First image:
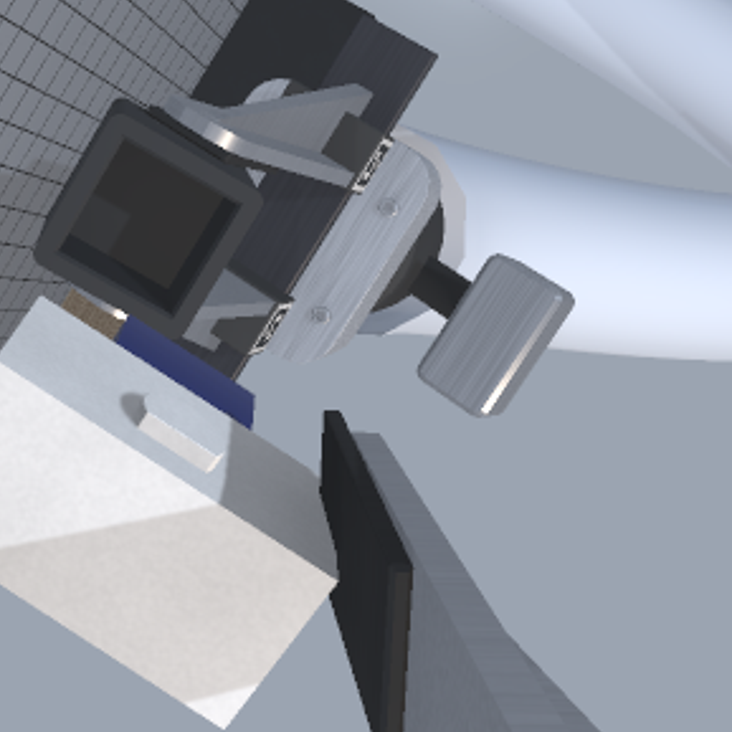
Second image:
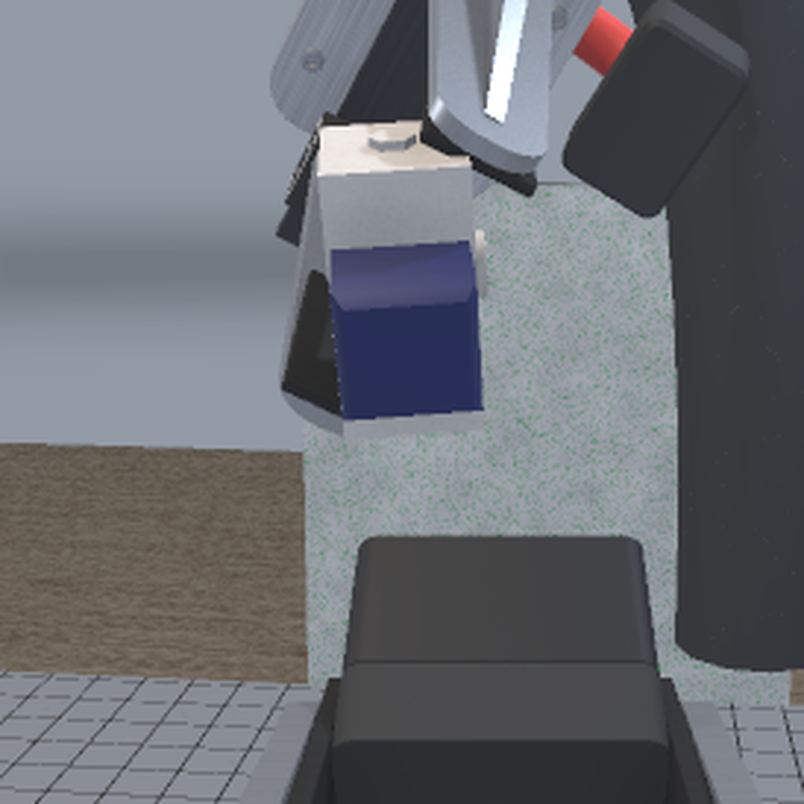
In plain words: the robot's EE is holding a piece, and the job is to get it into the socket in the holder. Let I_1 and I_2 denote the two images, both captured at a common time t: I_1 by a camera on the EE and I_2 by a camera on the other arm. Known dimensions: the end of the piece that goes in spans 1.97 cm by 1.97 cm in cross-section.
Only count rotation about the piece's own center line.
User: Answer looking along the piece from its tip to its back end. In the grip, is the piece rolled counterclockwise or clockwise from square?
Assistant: counterclockwise
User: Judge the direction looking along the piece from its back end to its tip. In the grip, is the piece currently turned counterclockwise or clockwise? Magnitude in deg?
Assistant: clockwise, 31°
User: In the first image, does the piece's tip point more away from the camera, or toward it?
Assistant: away
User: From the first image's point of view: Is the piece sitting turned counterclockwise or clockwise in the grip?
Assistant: clockwise
